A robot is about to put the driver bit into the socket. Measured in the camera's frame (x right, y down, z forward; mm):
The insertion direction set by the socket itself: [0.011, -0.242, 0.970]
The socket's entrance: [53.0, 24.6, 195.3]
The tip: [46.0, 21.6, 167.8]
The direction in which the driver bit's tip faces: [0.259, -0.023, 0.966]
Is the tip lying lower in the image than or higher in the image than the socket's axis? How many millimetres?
Higher, 9.5 mm
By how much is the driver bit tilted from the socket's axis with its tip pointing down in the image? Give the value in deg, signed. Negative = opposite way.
12
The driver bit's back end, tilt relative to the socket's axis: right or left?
Left
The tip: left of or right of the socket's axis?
Left
